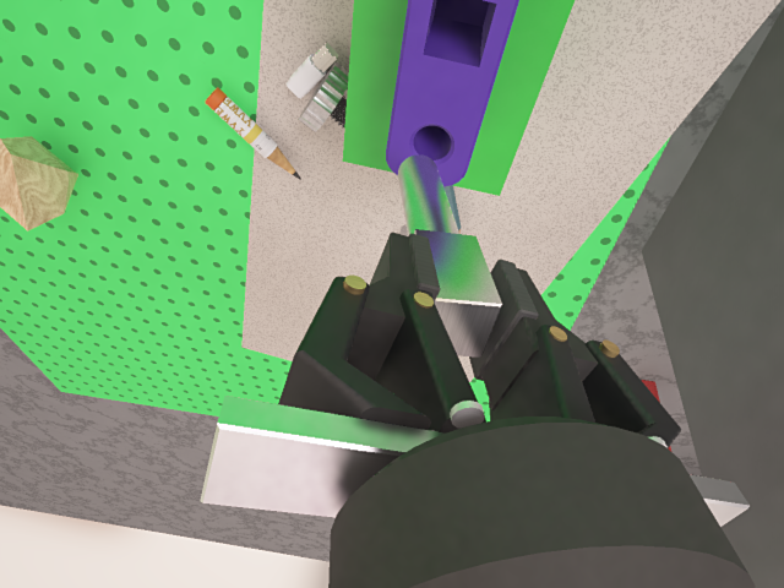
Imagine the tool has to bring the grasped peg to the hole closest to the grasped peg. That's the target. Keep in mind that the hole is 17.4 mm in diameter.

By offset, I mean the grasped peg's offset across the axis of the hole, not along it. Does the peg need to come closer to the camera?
No.
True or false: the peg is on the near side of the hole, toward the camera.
True
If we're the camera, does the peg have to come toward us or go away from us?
away from us
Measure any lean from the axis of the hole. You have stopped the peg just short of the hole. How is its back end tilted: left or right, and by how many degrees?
Right, 11°
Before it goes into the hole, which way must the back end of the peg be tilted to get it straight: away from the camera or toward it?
The back end must be tilted 12° away from the camera.
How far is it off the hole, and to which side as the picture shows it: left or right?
3.5 mm to the left
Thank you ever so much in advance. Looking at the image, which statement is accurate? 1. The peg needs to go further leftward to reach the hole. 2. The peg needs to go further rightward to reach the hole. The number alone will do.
2
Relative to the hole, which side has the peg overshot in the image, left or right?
Left
